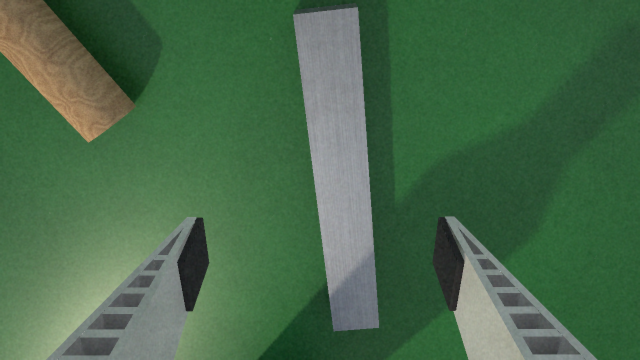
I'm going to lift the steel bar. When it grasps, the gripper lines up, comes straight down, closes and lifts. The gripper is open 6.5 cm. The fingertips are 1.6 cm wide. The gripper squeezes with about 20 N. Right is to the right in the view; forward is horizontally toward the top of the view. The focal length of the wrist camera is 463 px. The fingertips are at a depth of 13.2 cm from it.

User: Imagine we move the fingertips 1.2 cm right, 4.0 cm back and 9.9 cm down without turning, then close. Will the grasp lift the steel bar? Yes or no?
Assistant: Yes
